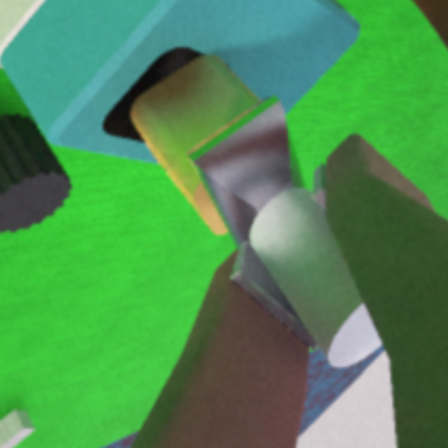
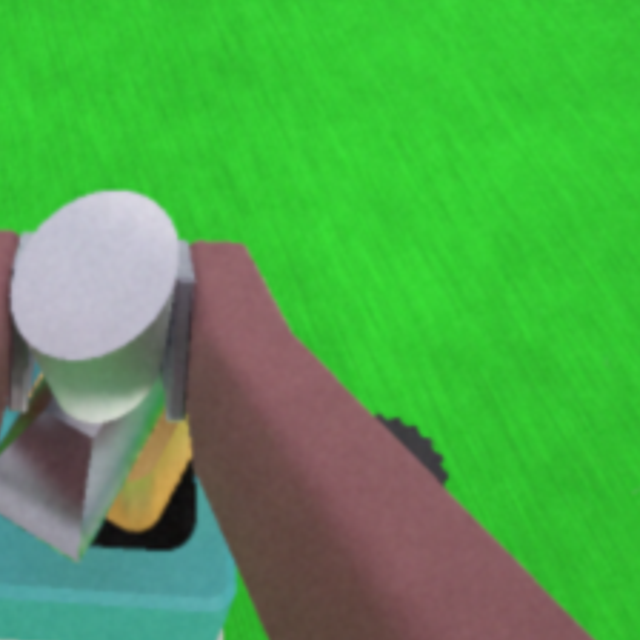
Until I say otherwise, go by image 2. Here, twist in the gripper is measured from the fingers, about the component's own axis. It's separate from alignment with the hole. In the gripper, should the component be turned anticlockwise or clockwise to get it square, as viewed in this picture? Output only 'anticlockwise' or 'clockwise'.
anticlockwise

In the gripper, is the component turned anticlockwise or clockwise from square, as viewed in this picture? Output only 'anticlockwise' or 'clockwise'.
clockwise

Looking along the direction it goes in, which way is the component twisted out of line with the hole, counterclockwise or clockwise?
It's twisted 28° clockwise out of line.

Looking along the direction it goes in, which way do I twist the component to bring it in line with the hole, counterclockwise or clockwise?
Twist it 28° counterclockwise.

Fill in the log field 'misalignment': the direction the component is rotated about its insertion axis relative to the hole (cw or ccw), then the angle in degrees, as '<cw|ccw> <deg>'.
cw 28

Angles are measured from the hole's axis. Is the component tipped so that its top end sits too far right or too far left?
left

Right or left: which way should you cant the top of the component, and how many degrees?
Right, 5 degrees

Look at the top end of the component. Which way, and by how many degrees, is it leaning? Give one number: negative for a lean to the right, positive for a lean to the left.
+5°

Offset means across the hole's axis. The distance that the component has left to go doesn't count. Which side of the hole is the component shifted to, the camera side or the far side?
The far side, 3 mm.

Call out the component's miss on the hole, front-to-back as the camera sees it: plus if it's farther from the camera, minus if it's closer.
+3 mm

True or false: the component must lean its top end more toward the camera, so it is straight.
False
